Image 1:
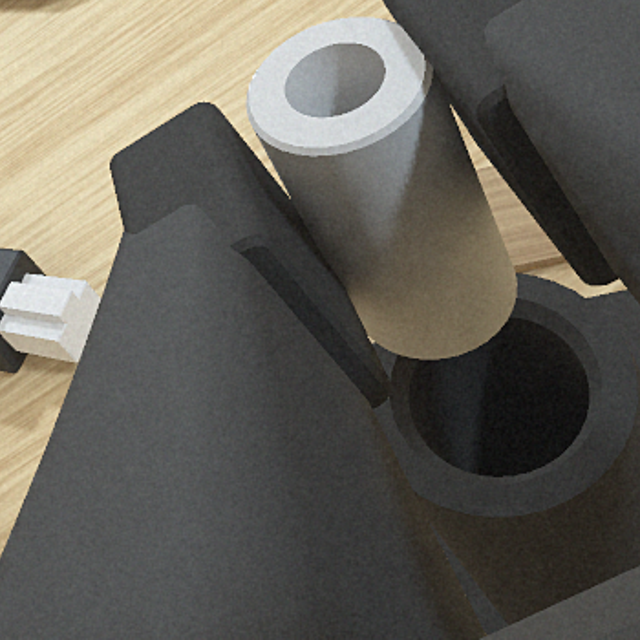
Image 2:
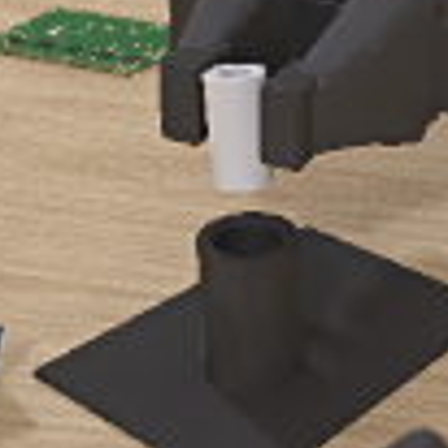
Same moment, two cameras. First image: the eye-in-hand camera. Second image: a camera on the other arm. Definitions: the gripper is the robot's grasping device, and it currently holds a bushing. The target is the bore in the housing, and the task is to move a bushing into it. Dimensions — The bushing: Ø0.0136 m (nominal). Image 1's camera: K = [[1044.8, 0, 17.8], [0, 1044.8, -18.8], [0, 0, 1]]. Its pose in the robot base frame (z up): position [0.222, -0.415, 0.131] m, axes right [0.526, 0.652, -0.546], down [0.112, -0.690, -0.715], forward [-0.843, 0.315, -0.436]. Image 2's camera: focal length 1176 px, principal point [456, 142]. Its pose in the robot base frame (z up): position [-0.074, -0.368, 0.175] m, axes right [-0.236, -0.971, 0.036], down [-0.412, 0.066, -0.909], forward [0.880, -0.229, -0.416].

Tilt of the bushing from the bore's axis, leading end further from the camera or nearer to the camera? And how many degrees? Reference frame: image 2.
5° nearer
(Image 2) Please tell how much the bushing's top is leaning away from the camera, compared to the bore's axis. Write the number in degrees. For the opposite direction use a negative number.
5
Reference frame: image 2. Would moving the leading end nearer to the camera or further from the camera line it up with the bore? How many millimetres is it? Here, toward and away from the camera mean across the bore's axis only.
0.2 mm further
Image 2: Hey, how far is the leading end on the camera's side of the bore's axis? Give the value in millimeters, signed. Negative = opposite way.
0.2
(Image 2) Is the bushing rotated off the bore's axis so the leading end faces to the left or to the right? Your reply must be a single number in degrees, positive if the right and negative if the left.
3
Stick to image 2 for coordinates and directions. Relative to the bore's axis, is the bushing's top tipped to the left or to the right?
left
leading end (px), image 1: [430, 286]
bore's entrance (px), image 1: [489, 384]
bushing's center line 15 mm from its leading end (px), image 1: [377, 173]
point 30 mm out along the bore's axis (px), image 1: [355, 174]
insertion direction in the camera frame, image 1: [0.55, 0.72, 0.44]
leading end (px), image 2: [244, 180]
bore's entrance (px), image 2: [248, 235]
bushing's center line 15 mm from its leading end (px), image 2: [238, 118]
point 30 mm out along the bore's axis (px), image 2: [243, 117]
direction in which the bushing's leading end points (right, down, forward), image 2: [0.02, 0.94, 0.34]
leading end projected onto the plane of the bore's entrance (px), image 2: [247, 236]
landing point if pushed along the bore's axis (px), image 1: [490, 380]
